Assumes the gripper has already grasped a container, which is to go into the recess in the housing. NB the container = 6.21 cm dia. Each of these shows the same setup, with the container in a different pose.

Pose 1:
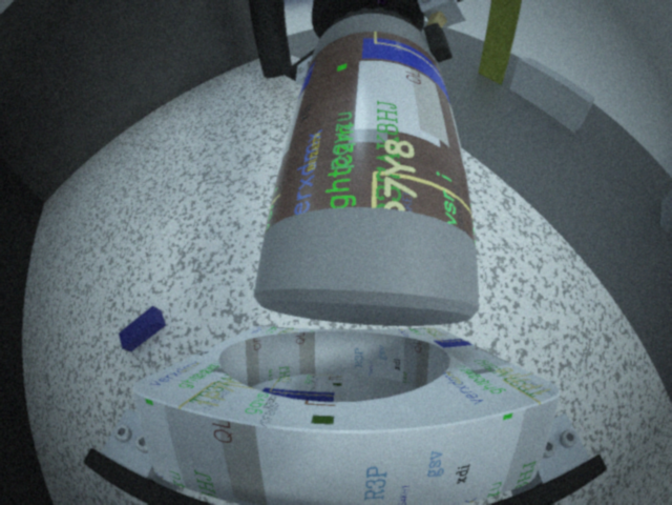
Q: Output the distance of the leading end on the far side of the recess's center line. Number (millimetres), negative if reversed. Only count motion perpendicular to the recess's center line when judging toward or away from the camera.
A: -2.3
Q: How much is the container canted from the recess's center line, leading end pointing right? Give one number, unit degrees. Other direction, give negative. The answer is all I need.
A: -4
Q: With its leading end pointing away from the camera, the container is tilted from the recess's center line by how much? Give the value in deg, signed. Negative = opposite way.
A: -13
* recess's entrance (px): (334, 353)
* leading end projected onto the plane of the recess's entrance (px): (364, 355)
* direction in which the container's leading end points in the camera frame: [-0.09, 0.94, -0.33]

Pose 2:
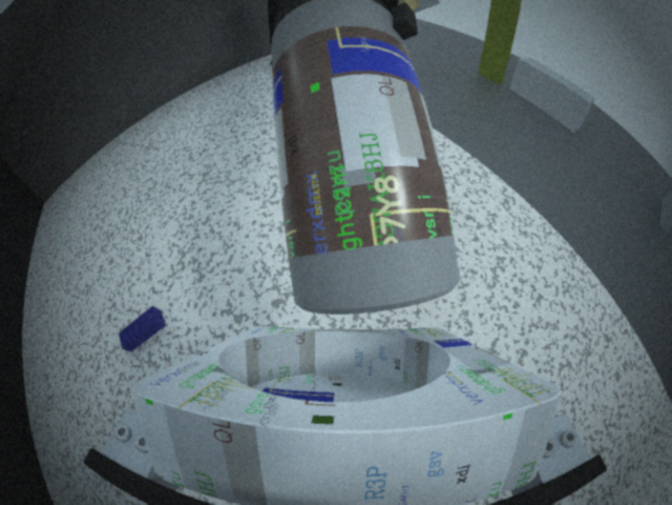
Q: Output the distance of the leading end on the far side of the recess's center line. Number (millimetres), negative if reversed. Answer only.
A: 24.6
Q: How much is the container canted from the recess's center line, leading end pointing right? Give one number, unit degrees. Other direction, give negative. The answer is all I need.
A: 8
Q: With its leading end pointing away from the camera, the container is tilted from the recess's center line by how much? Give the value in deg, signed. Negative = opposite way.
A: 6
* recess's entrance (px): (334, 353)
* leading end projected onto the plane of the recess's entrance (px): (376, 336)
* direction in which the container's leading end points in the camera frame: [0.14, 0.99, -0.02]
